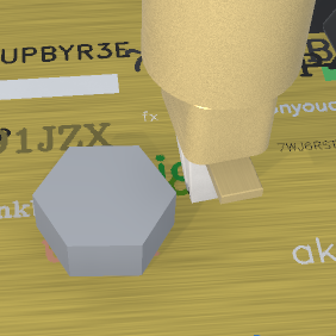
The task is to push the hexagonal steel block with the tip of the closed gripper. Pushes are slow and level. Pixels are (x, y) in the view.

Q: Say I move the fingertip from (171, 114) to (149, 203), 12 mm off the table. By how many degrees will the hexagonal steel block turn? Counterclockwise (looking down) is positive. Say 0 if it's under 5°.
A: -22
